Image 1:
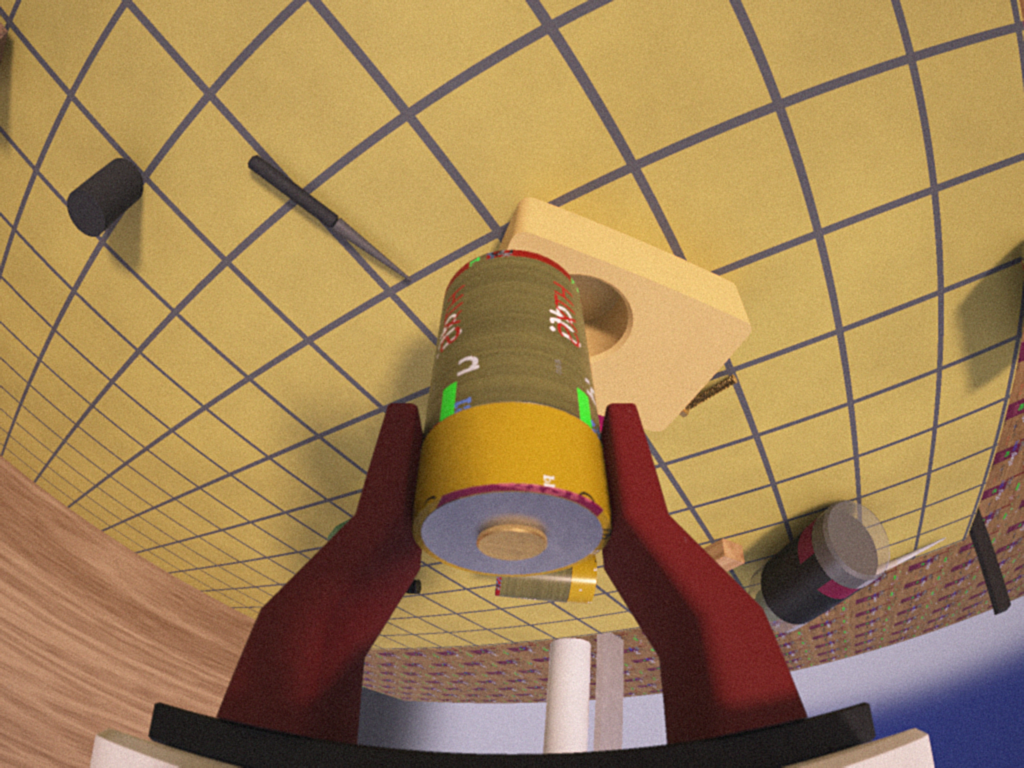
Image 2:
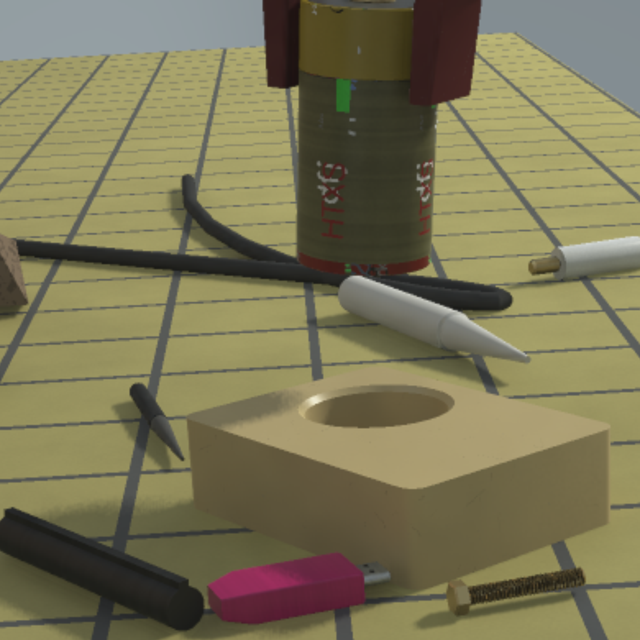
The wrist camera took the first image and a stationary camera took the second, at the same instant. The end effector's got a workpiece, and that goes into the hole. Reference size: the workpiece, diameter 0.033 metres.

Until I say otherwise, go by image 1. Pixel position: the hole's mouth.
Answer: (574, 322)
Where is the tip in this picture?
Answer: (511, 307)
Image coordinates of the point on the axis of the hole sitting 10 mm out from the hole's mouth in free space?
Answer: (574, 343)
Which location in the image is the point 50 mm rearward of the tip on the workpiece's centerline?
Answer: (511, 483)
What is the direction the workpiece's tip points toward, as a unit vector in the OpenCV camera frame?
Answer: [0.00, -0.72, 0.69]
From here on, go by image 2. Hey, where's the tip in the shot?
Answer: (363, 260)
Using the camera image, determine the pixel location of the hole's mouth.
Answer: (376, 405)
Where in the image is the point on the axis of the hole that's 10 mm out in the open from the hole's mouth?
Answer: (374, 363)
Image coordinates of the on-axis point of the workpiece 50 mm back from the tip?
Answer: (369, 49)
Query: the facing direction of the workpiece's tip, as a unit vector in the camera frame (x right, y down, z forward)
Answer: [-0.03, 0.92, 0.40]
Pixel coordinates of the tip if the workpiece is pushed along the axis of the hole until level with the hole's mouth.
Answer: (368, 371)
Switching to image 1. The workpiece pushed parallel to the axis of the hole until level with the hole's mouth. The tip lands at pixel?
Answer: (520, 246)
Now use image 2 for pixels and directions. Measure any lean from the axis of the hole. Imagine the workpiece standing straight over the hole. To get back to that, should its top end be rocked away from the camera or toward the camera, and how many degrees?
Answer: Away from the camera, 2 degrees.
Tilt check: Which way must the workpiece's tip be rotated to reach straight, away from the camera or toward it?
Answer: The tip must be rotated 2° toward the camera.
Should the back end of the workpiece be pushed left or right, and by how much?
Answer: Left, 4°
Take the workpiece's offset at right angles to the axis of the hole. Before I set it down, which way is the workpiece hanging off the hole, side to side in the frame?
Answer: Left
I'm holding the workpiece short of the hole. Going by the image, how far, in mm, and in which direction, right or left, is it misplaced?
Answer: 1.4 mm, left
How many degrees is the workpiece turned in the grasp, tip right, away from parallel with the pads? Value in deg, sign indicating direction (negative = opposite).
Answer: 0
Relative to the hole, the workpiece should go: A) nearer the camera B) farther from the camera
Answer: A
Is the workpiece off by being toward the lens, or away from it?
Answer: Away from the lens, 31.7 mm.
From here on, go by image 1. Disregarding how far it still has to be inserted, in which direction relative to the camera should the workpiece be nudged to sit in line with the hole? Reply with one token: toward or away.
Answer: away
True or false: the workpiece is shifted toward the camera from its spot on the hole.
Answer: True
